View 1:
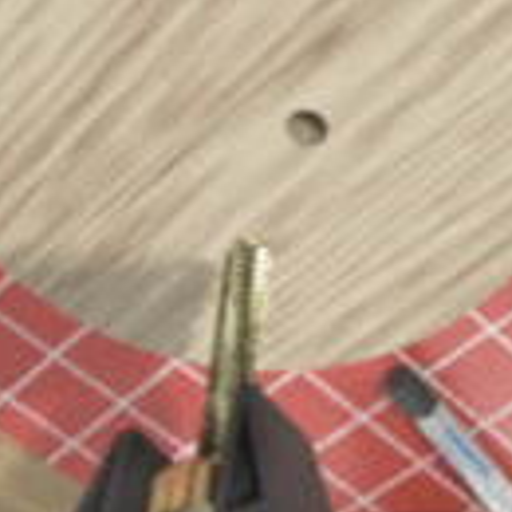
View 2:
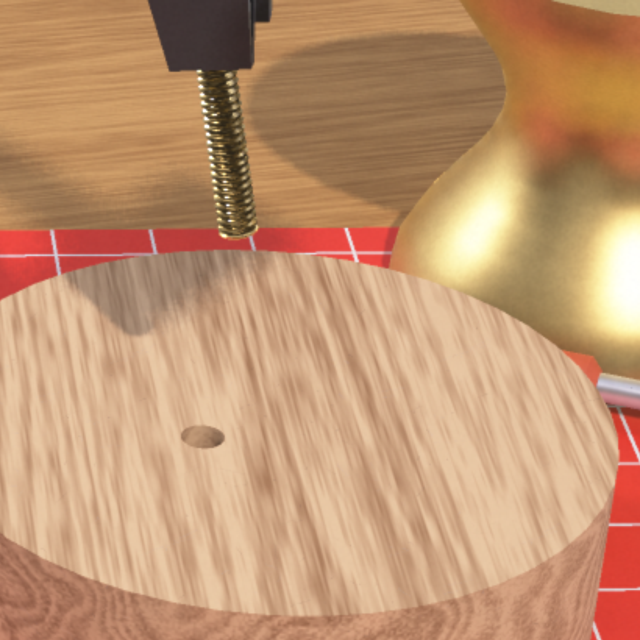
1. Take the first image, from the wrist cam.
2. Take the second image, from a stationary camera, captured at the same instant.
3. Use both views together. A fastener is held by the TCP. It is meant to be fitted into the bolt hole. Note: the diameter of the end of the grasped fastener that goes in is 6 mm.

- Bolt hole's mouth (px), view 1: (306, 128)
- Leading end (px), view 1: (248, 251)
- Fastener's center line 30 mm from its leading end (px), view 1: (222, 445)
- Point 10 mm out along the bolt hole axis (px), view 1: (297, 162)
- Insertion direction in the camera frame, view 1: [0.08, -0.60, 0.79]
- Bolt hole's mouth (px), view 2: (202, 436)
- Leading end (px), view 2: (238, 232)
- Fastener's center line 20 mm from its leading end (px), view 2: (221, 104)
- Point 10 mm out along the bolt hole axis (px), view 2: (207, 380)
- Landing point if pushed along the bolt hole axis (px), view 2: (223, 432)
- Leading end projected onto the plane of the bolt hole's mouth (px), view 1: (285, 119)

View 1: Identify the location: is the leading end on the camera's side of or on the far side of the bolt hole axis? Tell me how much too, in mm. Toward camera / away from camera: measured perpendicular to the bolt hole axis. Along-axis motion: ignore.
Camera's side, 0.5 mm

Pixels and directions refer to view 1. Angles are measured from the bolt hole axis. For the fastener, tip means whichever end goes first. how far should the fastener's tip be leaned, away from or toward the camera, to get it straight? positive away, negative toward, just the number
+11.0°

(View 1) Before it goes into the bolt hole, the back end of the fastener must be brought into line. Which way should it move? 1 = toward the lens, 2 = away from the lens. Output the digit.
1

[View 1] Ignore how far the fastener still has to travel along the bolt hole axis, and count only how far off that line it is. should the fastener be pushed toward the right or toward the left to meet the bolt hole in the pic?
toward the right

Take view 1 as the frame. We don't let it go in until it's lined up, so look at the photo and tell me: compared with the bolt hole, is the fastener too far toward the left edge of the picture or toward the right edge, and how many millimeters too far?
Toward the left edge, 3.5 mm

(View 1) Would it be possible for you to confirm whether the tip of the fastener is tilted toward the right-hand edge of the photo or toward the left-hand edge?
It is tilted toward the left-hand edge.

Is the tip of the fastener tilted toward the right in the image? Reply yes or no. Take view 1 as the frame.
no
